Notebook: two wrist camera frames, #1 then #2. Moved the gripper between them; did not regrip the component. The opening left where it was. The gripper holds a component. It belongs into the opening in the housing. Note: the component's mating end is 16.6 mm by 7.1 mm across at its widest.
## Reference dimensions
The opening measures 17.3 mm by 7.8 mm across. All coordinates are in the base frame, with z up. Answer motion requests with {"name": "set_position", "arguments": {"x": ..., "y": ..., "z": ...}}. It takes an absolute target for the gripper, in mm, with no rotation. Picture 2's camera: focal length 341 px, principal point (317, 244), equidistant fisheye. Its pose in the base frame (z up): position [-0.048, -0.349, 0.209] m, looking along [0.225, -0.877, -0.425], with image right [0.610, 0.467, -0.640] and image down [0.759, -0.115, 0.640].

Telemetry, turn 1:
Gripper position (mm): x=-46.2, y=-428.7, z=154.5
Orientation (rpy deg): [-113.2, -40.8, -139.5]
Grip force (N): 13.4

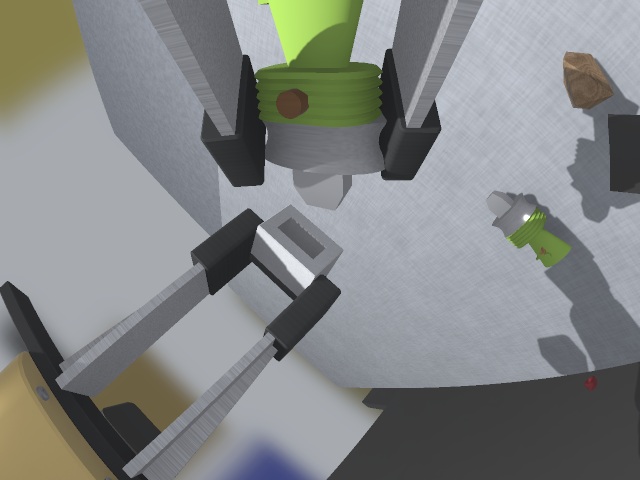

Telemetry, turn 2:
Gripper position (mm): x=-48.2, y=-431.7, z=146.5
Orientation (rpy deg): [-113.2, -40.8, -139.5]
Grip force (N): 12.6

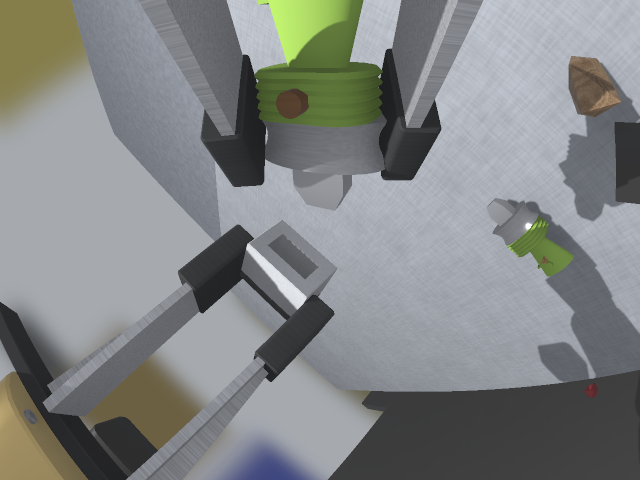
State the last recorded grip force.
12.6 N
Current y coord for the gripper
-431.7
